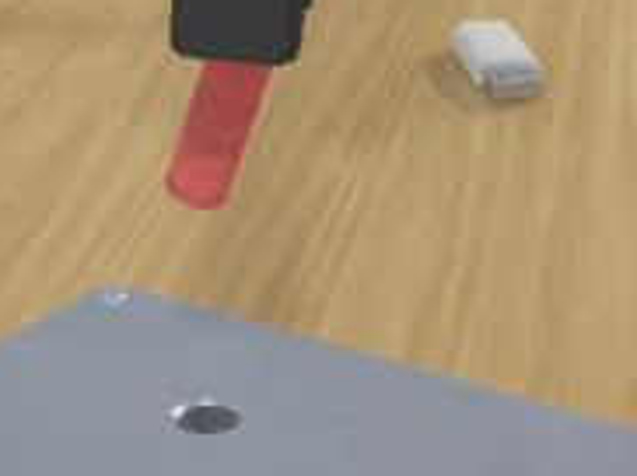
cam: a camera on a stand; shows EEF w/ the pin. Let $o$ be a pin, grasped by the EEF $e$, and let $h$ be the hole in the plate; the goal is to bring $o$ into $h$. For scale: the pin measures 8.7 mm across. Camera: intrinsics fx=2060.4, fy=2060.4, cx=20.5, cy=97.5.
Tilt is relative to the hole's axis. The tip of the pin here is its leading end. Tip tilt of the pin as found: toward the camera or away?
As found, the tip is tilted 17° away from the camera.
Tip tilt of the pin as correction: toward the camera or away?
As correction, the tip should be tilted 17° toward the camera.
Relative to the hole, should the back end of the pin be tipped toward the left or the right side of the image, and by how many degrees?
Toward the left side, 17 degrees
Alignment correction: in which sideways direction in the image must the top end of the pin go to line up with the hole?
Left
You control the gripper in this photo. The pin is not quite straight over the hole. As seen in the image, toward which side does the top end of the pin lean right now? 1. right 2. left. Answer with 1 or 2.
1
